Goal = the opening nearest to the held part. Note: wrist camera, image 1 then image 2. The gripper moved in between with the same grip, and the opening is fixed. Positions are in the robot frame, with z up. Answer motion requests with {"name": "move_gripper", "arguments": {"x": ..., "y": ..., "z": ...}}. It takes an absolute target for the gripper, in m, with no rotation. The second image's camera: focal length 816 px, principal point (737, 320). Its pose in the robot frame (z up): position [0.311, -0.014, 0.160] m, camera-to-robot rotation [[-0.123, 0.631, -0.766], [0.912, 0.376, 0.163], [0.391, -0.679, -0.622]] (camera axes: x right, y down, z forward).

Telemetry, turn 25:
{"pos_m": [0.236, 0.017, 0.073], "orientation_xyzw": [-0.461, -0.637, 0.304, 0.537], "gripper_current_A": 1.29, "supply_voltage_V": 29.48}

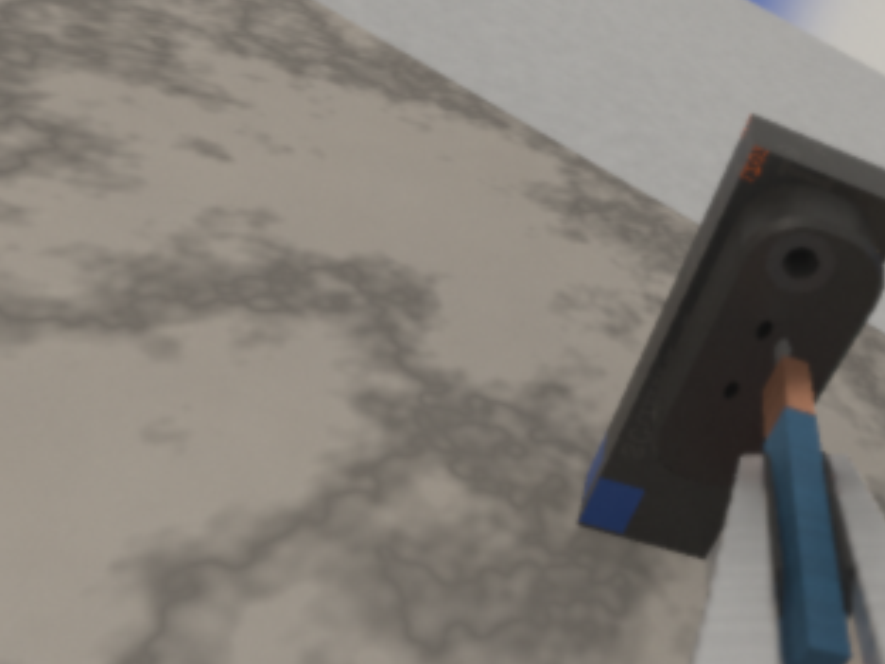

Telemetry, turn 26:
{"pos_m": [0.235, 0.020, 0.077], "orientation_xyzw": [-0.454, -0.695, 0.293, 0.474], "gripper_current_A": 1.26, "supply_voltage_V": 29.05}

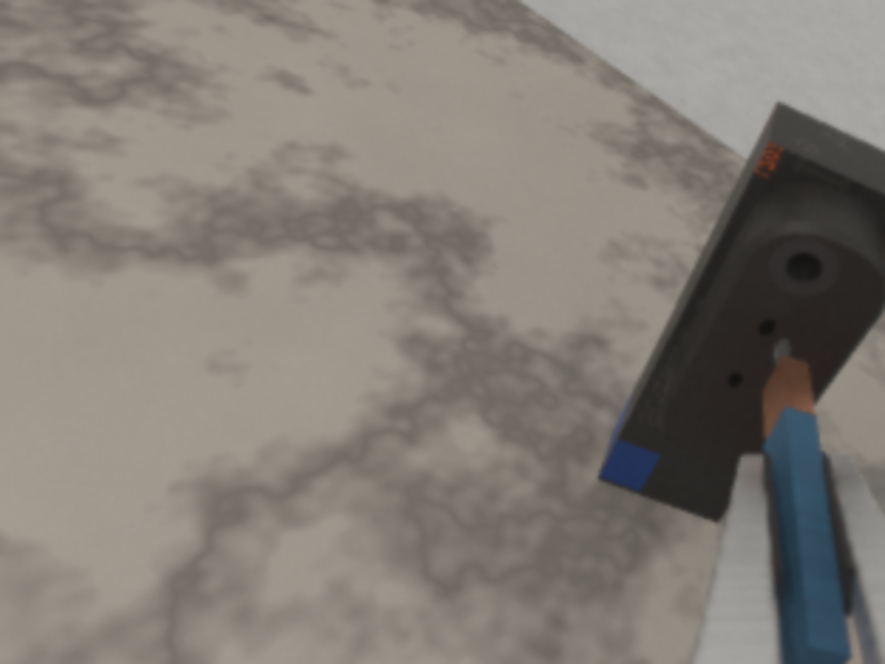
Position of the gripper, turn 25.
[0.236, 0.017, 0.073]
